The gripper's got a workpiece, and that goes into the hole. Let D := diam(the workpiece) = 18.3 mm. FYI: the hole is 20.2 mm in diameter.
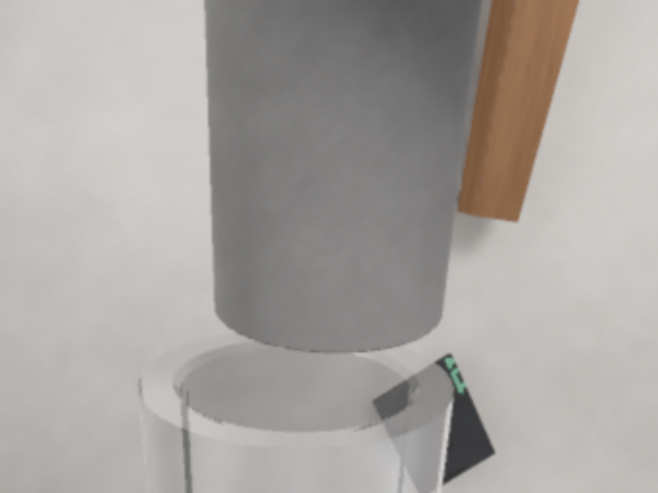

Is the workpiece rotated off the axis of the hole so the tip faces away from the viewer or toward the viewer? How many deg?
away, 3 degrees
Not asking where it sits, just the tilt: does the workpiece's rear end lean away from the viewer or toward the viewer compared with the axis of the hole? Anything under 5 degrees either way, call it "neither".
neither
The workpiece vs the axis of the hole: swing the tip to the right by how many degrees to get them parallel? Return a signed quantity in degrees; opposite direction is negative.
0
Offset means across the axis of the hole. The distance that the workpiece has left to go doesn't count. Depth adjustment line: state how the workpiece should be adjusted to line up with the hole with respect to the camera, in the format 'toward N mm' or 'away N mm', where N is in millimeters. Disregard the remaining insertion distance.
away 2.5 mm
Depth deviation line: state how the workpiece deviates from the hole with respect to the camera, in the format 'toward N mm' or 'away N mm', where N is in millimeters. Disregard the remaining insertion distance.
toward 2.5 mm
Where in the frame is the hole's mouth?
(296, 380)
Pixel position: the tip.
(327, 311)
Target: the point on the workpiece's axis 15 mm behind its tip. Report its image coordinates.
(337, 94)
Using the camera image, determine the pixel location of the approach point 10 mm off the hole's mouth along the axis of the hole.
(298, 258)
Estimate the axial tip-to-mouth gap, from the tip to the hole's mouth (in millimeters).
6.7 mm
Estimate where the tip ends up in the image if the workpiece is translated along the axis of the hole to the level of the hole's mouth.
(324, 392)
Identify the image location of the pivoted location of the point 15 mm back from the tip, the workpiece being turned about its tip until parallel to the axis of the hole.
(336, 92)
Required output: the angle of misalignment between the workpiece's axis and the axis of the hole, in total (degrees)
3 degrees
